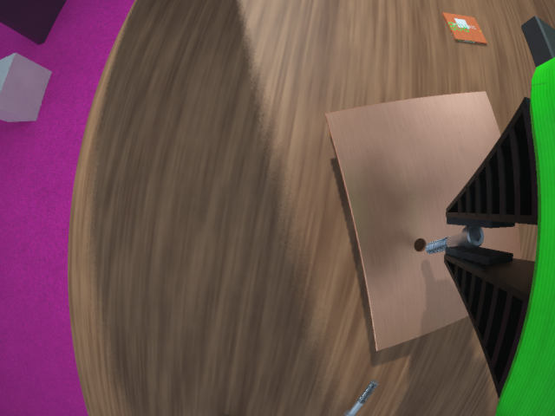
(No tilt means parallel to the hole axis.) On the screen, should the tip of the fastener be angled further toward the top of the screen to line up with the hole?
Yes

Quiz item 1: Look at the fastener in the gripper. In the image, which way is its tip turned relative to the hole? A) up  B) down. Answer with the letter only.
B

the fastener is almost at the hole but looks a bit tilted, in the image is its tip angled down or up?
its tip is angled down.
